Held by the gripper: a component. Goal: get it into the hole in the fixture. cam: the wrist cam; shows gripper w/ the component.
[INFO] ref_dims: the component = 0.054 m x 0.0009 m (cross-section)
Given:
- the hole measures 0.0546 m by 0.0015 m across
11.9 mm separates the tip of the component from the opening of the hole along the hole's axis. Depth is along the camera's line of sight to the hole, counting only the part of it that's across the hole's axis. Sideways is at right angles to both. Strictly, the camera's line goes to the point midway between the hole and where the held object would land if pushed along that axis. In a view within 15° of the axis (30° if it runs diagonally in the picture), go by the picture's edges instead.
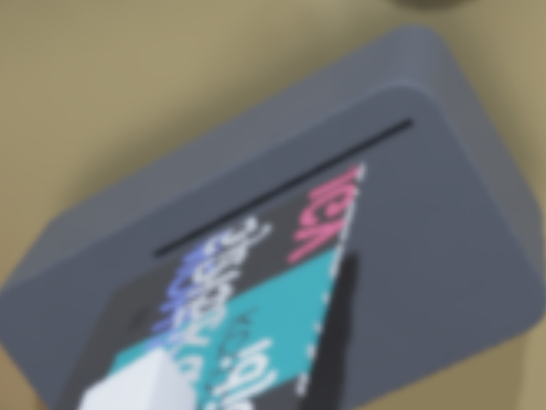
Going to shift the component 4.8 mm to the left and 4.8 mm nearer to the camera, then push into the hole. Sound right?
Not yet. That move goes the wrong way. Tilt the component's back end 9 degrees nearer to the camera, pivoting on its leading end. Twist it 2 degrees clockwise, as seen from its back end. Move the component 4.8 mm to the right and 4.8 mm nearer to the camera. Then slide it straight in.

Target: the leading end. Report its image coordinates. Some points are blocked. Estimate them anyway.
[232, 231]

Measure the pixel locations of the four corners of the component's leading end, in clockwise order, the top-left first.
[119, 286], [354, 165], [357, 169], [122, 290]

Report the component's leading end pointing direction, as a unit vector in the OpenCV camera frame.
[0.19, -0.53, 0.82]

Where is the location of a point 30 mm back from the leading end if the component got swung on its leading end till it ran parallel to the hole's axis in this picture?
[197, 311]

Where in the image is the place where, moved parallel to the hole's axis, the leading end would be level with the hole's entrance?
[244, 204]

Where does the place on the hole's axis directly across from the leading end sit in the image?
[268, 218]
